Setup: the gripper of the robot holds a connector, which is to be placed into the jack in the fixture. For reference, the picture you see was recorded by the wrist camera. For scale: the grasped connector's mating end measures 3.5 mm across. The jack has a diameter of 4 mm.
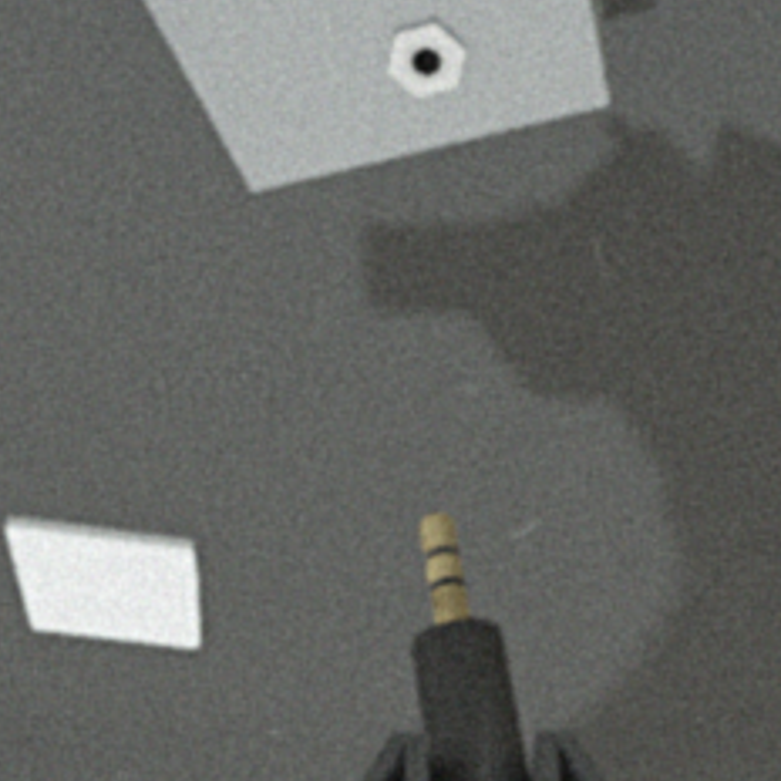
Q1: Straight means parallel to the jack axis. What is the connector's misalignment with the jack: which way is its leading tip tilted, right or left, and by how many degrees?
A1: Left, 8 degrees

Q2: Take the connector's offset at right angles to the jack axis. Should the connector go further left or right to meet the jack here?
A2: left
